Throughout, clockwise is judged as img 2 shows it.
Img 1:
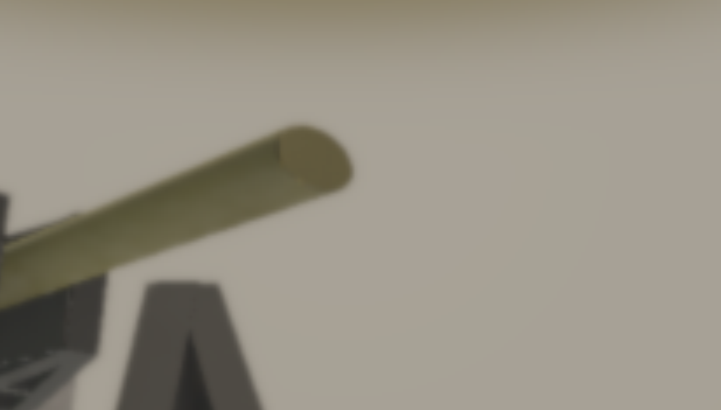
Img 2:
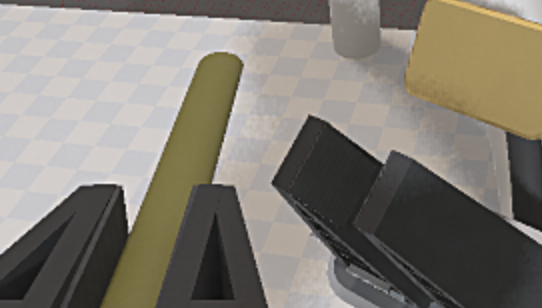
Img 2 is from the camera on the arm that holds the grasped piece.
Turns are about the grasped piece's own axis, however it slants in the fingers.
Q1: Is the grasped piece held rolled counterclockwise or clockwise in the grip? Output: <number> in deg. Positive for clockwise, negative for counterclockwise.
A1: -5
